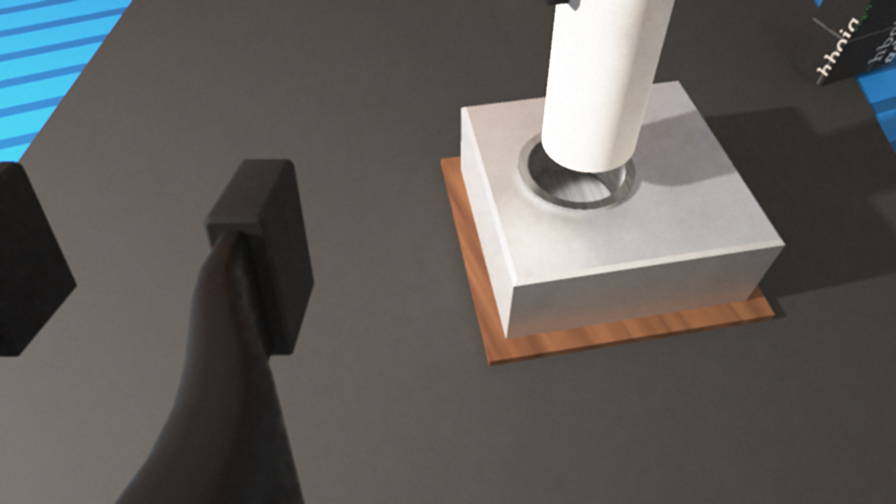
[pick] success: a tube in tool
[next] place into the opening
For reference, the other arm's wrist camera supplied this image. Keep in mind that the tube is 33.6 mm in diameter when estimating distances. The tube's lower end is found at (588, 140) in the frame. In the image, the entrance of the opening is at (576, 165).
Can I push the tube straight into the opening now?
Not yet. Swing the tube's upper end 2° to the right, pivoting on its tip. Move the tube 2.3 mm to the left and 2.5 mm away from the viewer. Then slide it straight in.
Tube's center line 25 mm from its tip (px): (598, 83)
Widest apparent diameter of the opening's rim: 98 px
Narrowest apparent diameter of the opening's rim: 68 px
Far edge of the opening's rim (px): (583, 134)
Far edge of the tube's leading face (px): (594, 112)
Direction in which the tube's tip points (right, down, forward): [0.04, 0.62, 0.78]
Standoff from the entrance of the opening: 16.0 mm
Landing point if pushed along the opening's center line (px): (580, 171)
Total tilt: 2°
